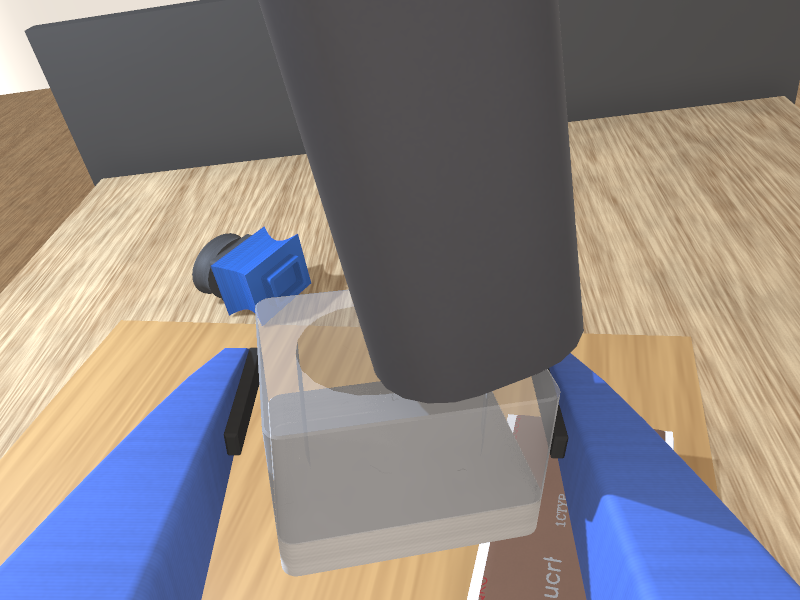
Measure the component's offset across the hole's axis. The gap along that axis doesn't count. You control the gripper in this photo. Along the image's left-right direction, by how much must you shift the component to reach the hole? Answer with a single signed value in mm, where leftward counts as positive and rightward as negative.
+14.2 mm
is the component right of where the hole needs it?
yes
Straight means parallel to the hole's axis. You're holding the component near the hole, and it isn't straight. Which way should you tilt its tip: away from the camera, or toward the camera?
toward
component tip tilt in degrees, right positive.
12.5
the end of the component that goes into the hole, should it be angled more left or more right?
left
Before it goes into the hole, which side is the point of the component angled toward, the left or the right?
It's angled toward the right.
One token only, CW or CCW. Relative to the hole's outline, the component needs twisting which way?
CW
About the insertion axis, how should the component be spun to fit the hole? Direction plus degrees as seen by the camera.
CW 5.0°
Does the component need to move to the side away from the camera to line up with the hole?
Yes
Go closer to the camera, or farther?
Farther.
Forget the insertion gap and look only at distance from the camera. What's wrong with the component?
Too close to the camera.
